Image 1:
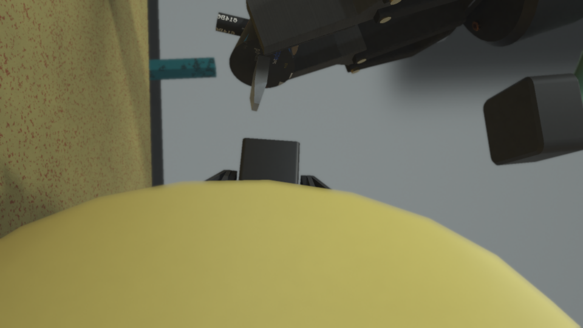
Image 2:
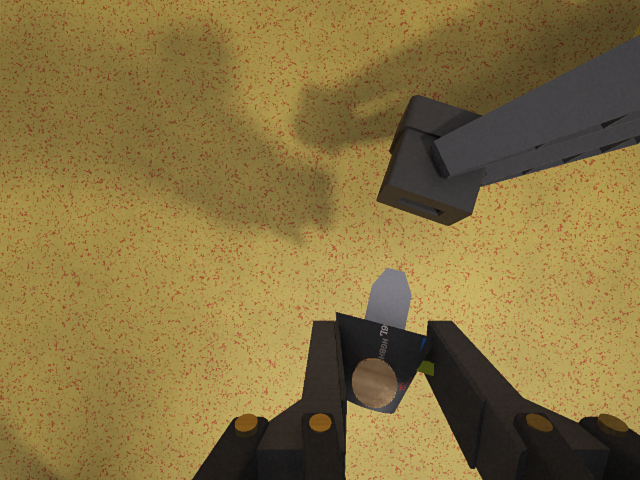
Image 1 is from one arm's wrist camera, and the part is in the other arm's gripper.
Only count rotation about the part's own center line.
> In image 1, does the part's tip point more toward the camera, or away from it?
Toward

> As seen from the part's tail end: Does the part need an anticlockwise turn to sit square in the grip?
No

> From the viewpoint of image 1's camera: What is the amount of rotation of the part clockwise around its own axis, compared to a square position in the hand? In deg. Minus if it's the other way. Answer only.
8
